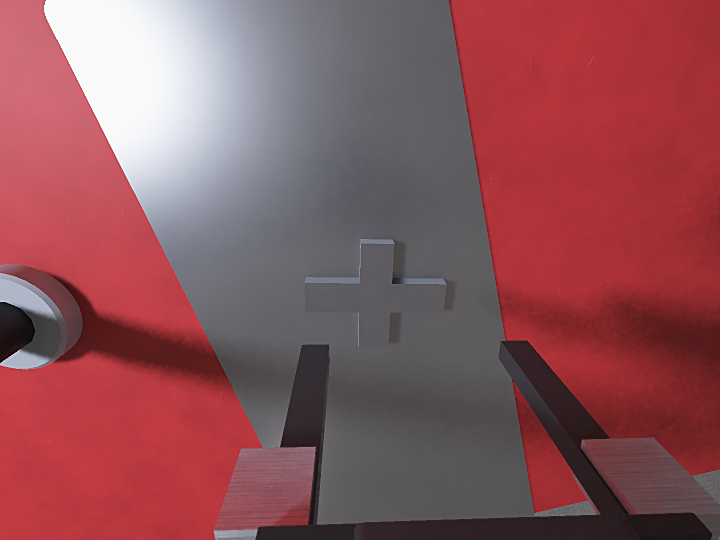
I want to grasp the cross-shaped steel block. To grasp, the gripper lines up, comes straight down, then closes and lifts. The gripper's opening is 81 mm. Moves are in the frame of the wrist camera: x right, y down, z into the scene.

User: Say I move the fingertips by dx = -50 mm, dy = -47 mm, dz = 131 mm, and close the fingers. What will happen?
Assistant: A finger hits the cross-shaped steel block on the way in.

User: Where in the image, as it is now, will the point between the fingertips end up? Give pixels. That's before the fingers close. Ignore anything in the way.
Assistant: (330, 259)

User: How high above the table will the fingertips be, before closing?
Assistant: 3 mm
